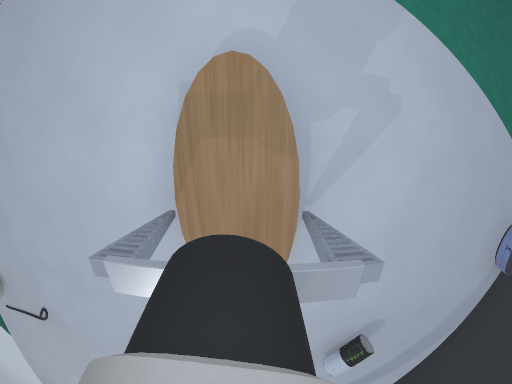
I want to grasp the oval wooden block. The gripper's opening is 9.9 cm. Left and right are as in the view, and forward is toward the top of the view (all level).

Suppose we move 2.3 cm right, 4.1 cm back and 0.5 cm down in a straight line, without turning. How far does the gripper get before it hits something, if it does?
About 1.9 cm
